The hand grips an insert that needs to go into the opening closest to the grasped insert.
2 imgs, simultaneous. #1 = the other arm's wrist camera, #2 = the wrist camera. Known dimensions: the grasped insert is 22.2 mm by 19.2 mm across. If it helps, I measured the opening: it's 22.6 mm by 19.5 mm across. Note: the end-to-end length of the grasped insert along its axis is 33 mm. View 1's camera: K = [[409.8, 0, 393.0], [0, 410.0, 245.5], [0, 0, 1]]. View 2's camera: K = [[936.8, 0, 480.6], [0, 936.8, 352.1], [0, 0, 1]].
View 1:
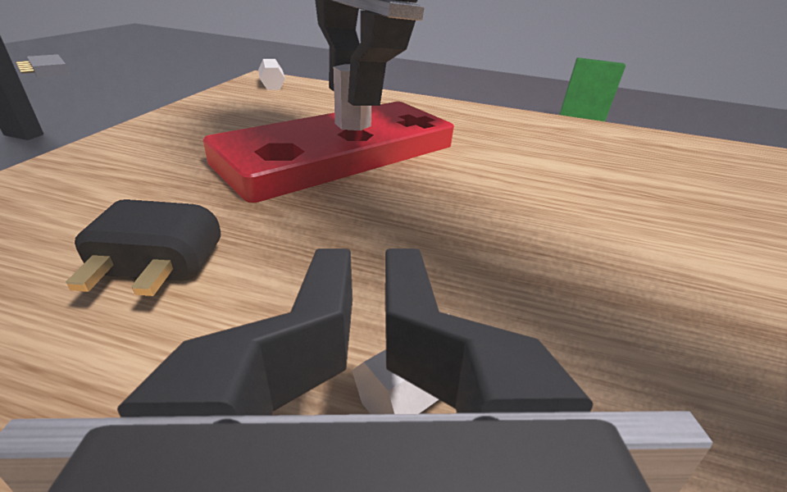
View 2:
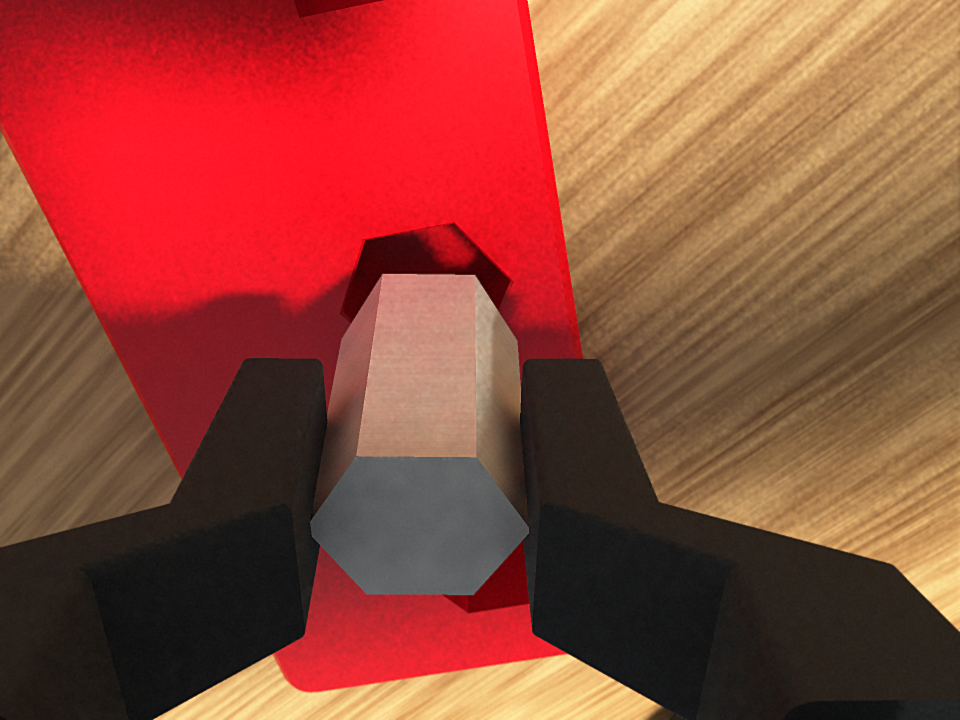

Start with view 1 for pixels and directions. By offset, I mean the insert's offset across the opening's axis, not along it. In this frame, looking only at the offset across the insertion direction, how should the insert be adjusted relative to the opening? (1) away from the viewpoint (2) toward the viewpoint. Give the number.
1
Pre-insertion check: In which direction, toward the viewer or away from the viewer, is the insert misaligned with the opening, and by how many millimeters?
Toward the viewer, 1.3 mm
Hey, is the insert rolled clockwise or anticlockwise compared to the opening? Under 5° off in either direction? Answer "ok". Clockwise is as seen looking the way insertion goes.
clockwise
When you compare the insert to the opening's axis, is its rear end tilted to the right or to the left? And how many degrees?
left, 1°
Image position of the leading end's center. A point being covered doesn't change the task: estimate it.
[353, 124]
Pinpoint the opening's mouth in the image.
[355, 134]
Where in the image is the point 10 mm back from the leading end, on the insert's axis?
[352, 108]
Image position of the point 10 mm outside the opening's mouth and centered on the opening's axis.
[355, 118]
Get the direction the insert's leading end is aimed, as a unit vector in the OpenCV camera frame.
[-0.05, 0.83, 0.56]
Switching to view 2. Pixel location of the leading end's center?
[429, 339]
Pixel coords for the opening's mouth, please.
[426, 297]
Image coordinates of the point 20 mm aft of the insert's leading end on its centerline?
[423, 444]
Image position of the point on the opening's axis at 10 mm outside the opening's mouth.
[425, 341]
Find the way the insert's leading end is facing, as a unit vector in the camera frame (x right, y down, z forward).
[-0.01, -0.58, 0.81]
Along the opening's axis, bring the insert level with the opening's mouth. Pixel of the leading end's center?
[429, 310]
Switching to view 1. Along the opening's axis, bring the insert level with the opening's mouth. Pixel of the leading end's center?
[352, 135]
